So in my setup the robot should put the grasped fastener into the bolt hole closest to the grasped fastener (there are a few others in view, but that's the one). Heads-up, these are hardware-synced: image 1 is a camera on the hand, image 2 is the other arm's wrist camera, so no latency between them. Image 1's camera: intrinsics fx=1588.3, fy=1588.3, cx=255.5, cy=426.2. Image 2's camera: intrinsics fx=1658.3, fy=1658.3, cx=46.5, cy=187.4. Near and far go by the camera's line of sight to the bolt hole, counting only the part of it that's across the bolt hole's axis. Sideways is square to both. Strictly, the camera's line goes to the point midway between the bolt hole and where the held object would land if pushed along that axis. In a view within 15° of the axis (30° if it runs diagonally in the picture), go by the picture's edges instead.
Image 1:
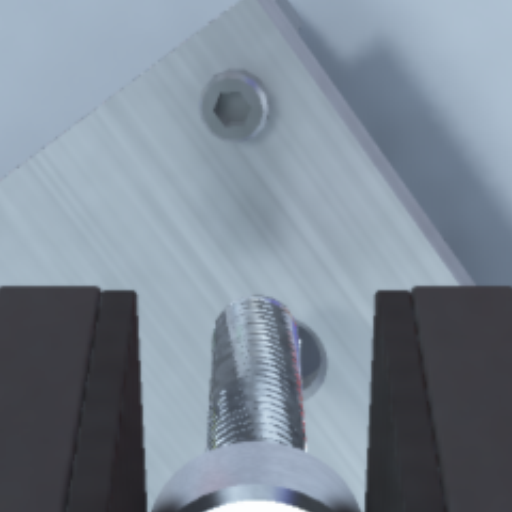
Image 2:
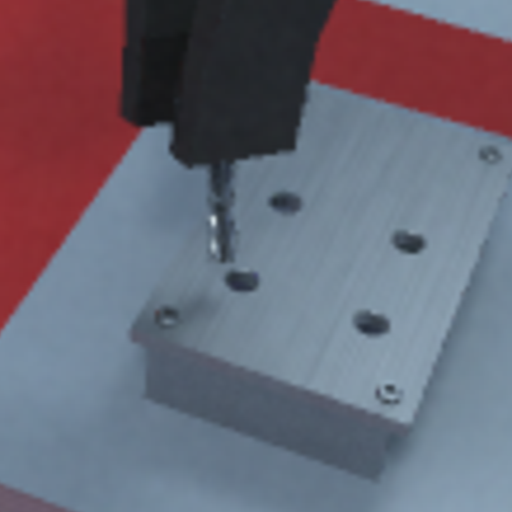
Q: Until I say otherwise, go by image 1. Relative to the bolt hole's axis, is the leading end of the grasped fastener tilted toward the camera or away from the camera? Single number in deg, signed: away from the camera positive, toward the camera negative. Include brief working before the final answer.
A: Leading end at (255, 334)
20 mm back along its center line: (255, 464)
If it were straight, that would be at (187, 464)
The difference has a component of 27.6 px toward the camera
At about 15.1 px/mm, that's 27.6 / 15.1 = 1.8 mm
Its tail end leans asin(1.8 / 20) = 5° that way, so its leading end points away from the camera
So: 5

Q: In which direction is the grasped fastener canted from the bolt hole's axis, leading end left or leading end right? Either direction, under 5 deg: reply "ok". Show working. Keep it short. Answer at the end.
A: Leading end at (255, 334)
20 mm back along its center line: (255, 464)
If it were straight, that would be at (187, 464)
The difference has a component of 61.3 px right
At about 17.4 px/mm, that's 61.3 / 17.4 = 3.5 mm
Its tail end leans asin(3.5 / 20) = 10° that way, so its leading end points left
So: left

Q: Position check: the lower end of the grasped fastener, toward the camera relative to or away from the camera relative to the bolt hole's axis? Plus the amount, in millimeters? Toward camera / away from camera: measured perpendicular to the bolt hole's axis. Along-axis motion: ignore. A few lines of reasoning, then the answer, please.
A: Image 1: leading end at (255, 334), bolt hole at (278, 361)
Image 2: leading end at (222, 256), bolt hole at (242, 279)
Let g be the gap along the axis, d the offset away from image 1's camera, and s the offset to the right in image 1
s ≈ -2.3 mm
In image 1 it looks -1.0 mm out along the axis: 0.43 g + 0.9 d + 0.02 s = -1.0
In image 2 it looks 4.0 mm out along the axis: 0.74 g + 0.17 d + 0.65 s = 4.0
Solving: g = 8.6 mm, d = -5.2 mm
So: toward, 5.2 mm
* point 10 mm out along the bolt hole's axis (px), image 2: (247, 242)
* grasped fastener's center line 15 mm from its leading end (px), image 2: (221, 190)
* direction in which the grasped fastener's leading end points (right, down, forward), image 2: [0.07, 0.86, 0.50]
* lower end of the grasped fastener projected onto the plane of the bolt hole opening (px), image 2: (218, 288)
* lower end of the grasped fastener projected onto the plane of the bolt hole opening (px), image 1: (279, 290)

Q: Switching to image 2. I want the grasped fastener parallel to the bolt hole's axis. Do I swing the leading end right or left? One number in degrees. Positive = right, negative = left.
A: -8

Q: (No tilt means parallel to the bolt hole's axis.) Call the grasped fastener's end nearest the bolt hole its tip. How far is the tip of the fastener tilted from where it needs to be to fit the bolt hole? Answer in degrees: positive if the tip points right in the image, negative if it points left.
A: +8°
